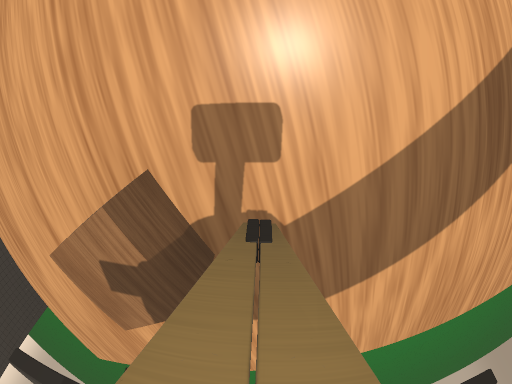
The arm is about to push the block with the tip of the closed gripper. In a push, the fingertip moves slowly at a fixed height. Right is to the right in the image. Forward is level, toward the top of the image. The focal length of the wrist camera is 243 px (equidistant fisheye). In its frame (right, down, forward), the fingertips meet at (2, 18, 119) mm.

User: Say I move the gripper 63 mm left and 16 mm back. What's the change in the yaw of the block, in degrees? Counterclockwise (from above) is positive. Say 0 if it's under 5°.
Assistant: 0
